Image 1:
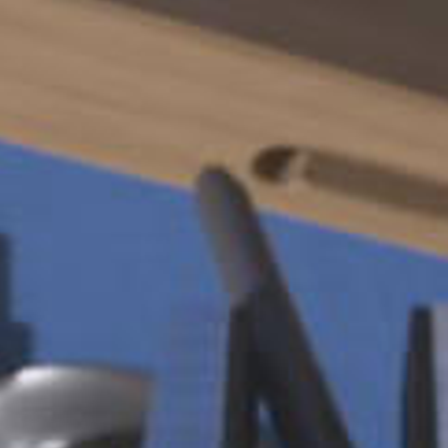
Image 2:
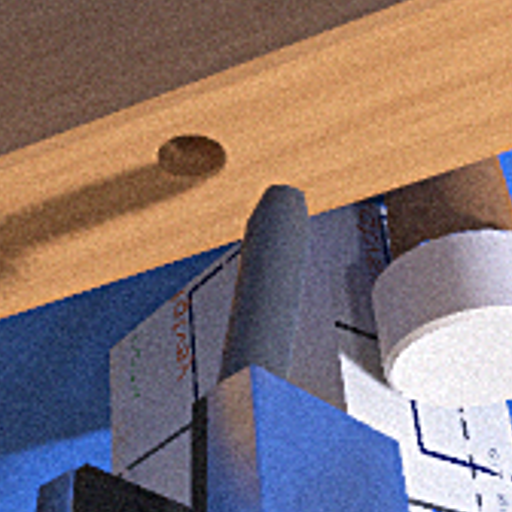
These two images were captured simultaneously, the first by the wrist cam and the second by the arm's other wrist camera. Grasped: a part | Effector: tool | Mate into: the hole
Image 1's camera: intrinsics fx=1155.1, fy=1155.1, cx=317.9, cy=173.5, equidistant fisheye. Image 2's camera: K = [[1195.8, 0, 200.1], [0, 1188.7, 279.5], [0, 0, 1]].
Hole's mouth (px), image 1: [282, 168]
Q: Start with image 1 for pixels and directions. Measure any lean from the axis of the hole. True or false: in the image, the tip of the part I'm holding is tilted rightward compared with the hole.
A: False
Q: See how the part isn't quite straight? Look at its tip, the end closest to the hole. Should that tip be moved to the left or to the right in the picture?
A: Right
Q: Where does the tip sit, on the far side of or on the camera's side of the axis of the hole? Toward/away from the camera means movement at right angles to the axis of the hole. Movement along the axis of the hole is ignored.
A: Camera's side
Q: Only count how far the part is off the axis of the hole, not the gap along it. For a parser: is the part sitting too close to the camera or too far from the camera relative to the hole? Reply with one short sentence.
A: It is too close to the camera.
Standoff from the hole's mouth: 7.4 mm
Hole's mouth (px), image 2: [189, 159]
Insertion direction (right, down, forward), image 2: [-0.06, -0.82, 0.56]
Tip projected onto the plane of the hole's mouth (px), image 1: [215, 135]
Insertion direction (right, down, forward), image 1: [0.01, -0.73, 0.68]
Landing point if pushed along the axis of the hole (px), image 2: [279, 143]
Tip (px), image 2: [285, 193]
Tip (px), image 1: [211, 177]
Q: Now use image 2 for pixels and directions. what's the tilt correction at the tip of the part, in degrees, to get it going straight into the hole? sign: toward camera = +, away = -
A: -13°
